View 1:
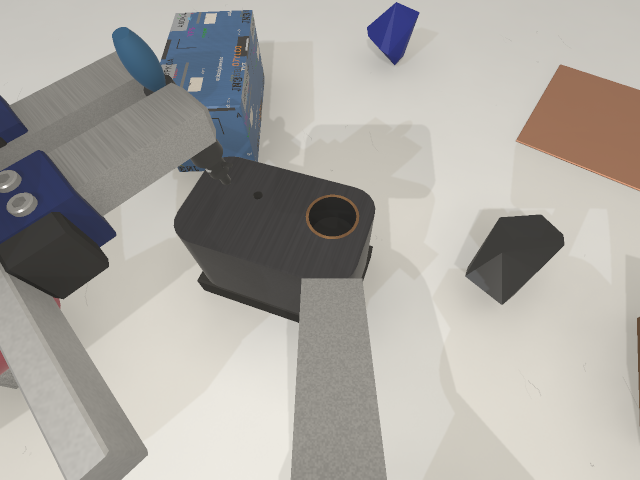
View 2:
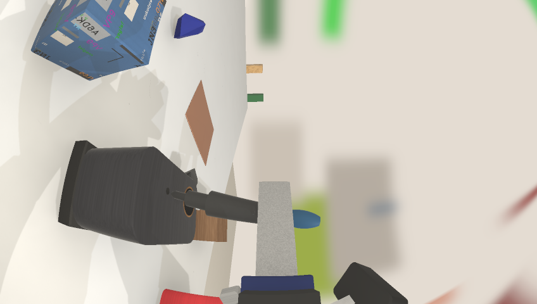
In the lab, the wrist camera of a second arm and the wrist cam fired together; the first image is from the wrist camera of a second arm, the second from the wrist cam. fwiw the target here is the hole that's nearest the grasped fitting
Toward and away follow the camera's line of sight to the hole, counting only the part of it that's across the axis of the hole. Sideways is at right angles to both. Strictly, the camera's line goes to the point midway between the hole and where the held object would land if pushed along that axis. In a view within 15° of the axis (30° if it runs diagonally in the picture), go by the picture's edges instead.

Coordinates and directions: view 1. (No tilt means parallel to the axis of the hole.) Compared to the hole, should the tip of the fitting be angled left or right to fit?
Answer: Left.
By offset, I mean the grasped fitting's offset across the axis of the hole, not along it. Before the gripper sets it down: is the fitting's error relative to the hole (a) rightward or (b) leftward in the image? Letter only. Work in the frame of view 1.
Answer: b
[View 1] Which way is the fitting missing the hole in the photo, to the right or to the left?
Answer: It's missing it to the left.
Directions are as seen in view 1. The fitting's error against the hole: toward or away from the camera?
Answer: Away
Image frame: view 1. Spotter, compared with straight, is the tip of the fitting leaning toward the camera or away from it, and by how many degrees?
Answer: Away from the camera, 7°
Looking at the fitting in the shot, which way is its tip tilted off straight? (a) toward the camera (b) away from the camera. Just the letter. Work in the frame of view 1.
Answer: b
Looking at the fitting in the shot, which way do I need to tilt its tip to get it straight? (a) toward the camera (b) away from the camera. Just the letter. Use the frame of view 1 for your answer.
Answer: a
